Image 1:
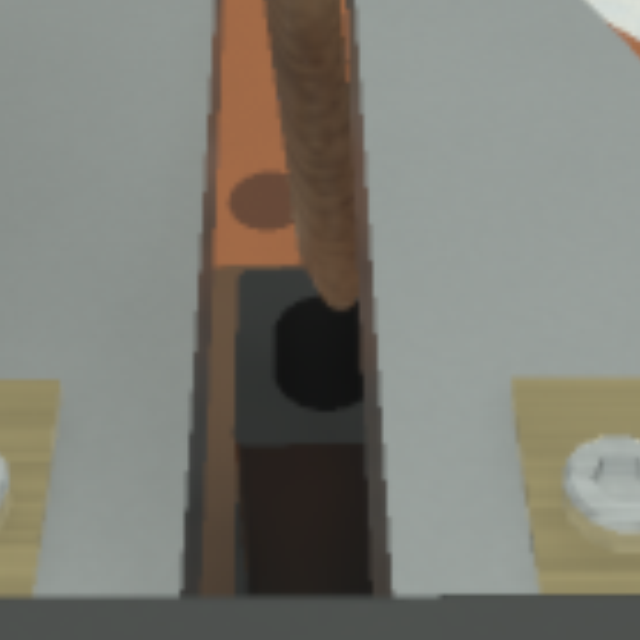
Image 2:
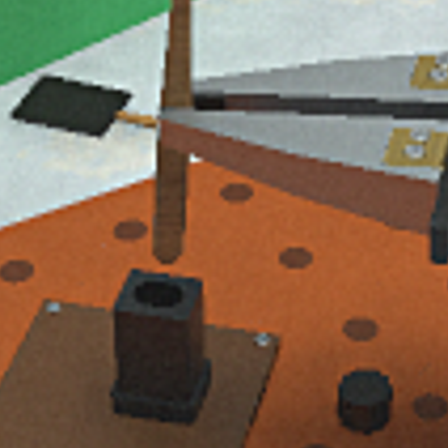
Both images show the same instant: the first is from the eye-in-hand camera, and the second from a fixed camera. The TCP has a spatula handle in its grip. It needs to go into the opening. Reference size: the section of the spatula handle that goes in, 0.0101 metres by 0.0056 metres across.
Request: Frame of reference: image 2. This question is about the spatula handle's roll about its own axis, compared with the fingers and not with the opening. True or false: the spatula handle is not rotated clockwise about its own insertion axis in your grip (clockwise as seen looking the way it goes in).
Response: True
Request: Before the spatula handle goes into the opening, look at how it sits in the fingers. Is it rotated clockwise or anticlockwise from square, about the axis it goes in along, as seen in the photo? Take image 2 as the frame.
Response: It's rotated anticlockwise from square.
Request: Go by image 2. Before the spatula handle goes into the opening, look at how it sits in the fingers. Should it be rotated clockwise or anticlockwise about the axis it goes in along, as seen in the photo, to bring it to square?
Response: It should be rotated clockwise.
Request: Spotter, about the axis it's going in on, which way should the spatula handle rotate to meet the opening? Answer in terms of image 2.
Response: Clockwise
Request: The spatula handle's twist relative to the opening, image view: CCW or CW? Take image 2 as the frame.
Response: CCW
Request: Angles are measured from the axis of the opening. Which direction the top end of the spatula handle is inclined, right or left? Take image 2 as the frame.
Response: It is inclined to the right.
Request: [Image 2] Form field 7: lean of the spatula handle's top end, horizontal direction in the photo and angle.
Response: Right, 4°
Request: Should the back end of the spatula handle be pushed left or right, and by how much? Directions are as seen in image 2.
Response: Left, 4°
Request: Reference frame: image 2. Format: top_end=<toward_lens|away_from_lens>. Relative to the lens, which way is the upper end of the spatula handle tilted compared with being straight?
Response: top_end=toward_lens
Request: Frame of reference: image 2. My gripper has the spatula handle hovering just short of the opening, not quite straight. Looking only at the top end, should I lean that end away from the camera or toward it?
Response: Away from the camera.
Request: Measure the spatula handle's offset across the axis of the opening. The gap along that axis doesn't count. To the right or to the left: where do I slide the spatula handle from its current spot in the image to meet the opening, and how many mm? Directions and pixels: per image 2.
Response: To the left, 3.1 mm
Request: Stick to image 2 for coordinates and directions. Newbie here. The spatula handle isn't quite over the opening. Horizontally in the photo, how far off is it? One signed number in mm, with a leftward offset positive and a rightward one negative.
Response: -3.1 mm
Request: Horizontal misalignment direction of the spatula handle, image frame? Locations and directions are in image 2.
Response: right
